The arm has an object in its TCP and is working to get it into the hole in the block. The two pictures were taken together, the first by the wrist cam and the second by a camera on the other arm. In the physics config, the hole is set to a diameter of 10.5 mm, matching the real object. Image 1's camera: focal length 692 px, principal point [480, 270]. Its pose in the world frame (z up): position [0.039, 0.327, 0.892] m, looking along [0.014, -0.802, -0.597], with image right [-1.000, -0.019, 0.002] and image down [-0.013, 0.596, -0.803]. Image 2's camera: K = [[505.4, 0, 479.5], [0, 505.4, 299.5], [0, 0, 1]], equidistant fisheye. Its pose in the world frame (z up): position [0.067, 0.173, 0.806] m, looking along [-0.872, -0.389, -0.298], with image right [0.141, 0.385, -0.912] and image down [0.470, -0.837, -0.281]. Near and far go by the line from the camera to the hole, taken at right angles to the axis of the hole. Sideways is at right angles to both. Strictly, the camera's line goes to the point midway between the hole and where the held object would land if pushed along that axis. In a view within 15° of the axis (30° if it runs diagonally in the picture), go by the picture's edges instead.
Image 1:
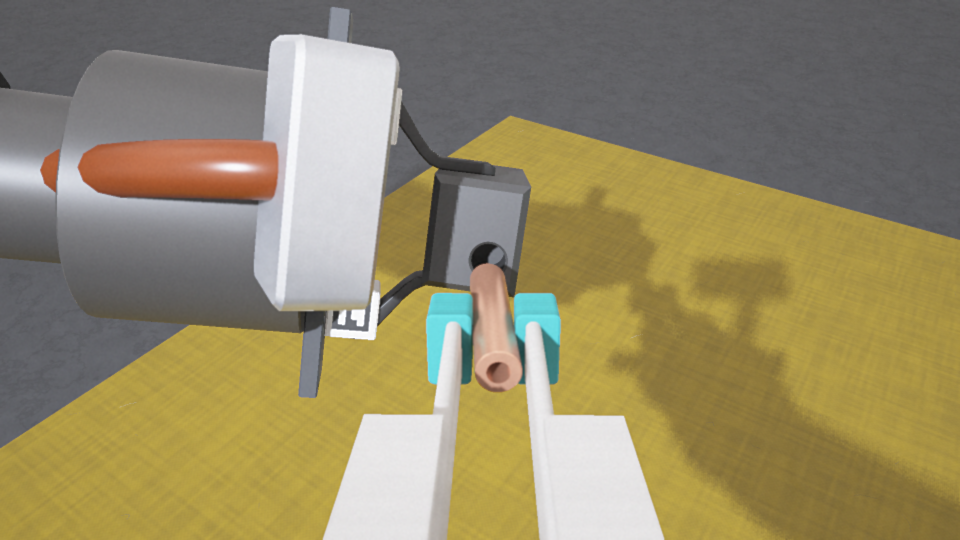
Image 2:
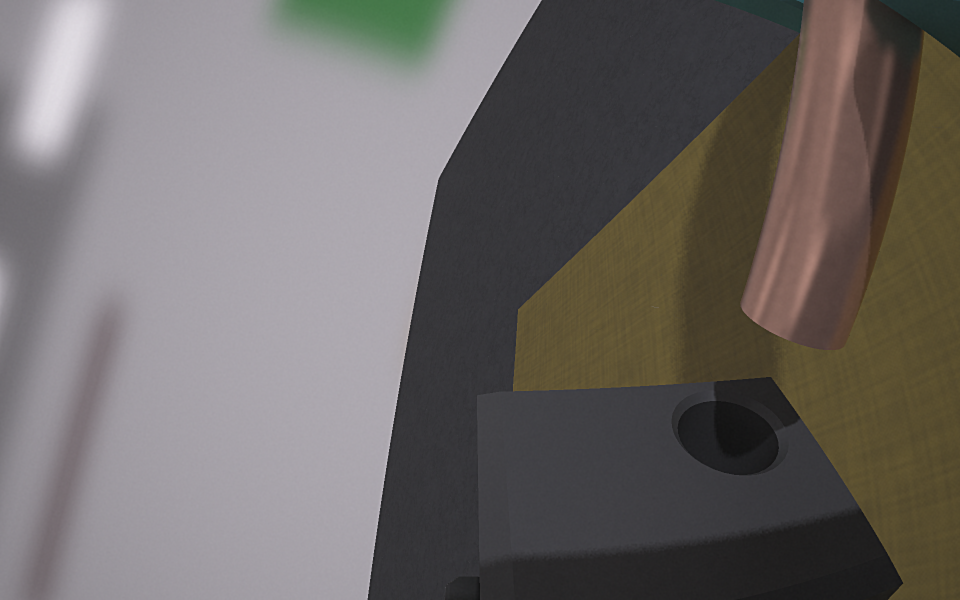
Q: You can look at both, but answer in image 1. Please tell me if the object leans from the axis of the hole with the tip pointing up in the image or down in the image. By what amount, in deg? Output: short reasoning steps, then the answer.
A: Tip at [487, 280]
50 mm back along its center line: [497, 362]
If it were straight, that would be at [486, 335]
The difference has a component of 27.7 px down in the image
At about 4.3 px/mm, that's 27.7 / 4.3 = 6.4 mm
Its back end leans asin(6.4 / 50) = 7° that way, so its tip points up in the image
Answer: up, 7°
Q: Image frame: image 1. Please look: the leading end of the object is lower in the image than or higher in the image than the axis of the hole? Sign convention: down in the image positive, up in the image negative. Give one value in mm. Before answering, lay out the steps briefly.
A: Tip at [487, 280], hole at [488, 261]
Gap along the axis ≈ 11.7 mm
Pushed straight in, it lands at [487, 271]
Its miss has a component of 9.9 px down in the image
Scale that way ≈ 3.19 px/mm
Offset = 9.9 / 3.19 = 3.1 mm
Answer: 3.1
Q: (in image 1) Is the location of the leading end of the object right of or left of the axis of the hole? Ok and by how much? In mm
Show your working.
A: Tip at [487, 280], hole at [488, 261]
Gap along the axis ≈ 11.7 mm
Pushed straight in, it lands at [487, 271]
Its miss has a component of 0.5 px left
Scale that way ≈ 3.28 px/mm
Offset = 0.5 / 3.28 = 0.2 mm
Answer: left, 0.2 mm
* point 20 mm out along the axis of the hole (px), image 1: [487, 276]
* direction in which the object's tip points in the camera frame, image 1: [-0.03, -0.35, 0.94]
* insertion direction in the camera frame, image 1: [0.02, -0.23, 0.97]
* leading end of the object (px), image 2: [793, 320]
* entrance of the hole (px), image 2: [731, 429]
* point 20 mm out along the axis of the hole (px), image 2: [790, 228]
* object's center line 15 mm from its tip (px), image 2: [843, 148]
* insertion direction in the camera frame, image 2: [0.01, 0.88, 0.48]
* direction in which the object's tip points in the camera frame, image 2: [-0.11, 0.90, 0.41]
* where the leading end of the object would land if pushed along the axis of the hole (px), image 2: [757, 424]
